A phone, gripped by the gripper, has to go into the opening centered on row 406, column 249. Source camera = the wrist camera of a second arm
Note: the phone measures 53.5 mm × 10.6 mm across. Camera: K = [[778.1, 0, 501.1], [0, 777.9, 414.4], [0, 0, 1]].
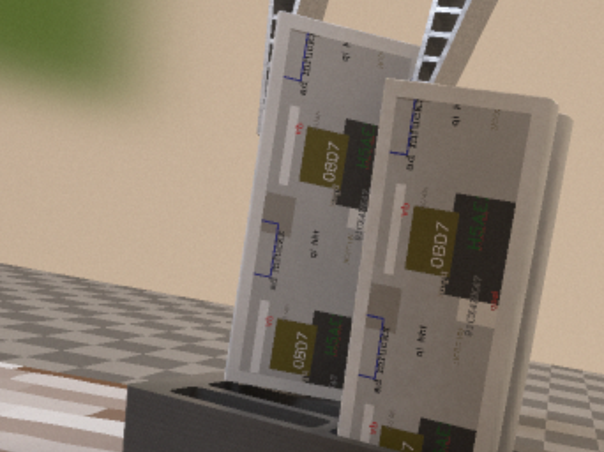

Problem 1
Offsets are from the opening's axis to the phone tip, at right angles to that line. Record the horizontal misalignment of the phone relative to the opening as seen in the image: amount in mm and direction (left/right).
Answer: 15.7 mm right
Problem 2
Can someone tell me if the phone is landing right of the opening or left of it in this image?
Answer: It's landing right of it.
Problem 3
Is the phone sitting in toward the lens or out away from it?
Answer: out
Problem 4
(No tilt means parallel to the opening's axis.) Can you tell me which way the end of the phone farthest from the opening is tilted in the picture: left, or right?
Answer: Right
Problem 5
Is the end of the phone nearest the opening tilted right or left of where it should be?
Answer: left
